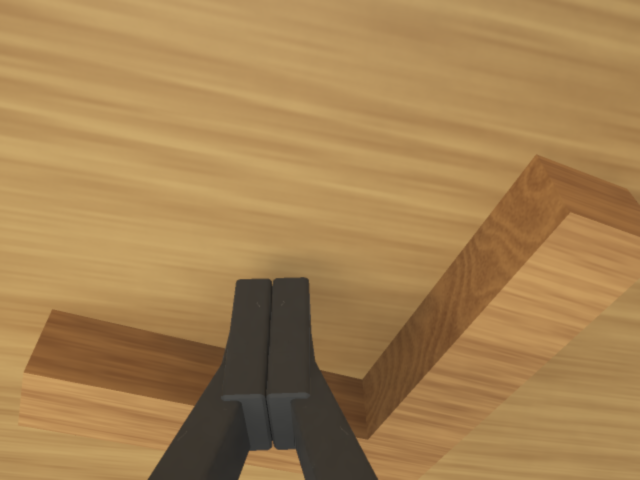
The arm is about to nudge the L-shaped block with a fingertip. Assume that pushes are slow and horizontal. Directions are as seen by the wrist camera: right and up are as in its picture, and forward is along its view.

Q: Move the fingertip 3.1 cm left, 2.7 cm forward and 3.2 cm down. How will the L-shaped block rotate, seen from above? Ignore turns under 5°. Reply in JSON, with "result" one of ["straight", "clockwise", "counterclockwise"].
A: {"result": "counterclockwise"}

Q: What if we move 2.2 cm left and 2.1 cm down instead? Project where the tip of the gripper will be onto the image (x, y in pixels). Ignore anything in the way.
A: (179, 400)

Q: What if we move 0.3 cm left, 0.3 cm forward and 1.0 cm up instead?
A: (261, 263)

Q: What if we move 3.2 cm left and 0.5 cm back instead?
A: (123, 308)
